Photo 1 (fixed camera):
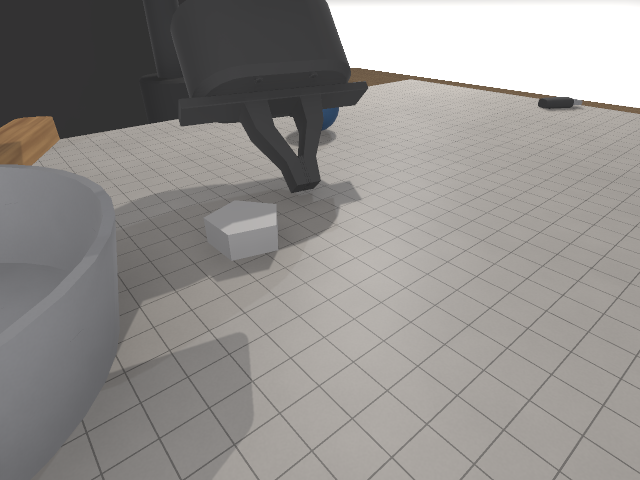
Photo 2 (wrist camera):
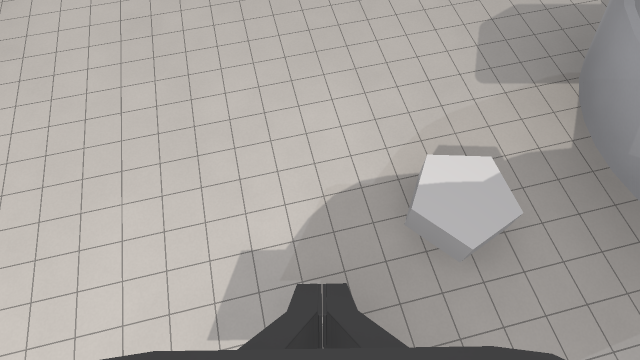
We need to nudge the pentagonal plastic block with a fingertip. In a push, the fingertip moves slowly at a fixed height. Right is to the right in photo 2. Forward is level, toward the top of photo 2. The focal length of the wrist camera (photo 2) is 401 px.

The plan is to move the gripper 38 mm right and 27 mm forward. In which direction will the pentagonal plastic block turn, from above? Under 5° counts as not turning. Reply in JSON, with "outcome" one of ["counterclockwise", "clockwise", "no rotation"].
{"outcome": "no rotation"}

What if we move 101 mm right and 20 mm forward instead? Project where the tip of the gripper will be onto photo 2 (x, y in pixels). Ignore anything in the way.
[621, 242]
